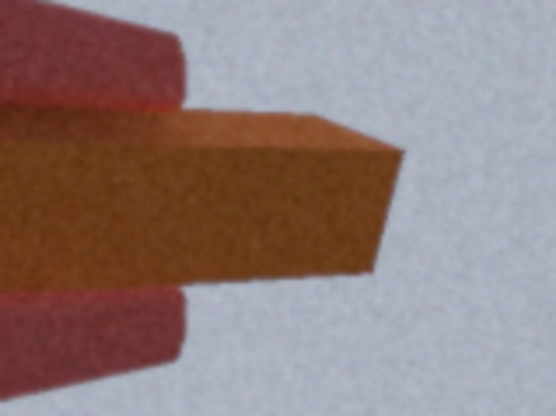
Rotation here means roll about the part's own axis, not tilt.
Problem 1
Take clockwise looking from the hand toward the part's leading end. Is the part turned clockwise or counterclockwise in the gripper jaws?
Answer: Clockwise

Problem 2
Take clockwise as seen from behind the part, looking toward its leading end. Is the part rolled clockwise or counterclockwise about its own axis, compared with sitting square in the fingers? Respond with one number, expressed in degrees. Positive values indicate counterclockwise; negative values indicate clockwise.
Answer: -20

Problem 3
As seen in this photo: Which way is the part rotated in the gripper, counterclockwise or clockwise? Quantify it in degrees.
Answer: 20° clockwise

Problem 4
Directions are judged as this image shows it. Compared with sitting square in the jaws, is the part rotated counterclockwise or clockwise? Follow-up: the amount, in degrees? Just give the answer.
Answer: 20° clockwise
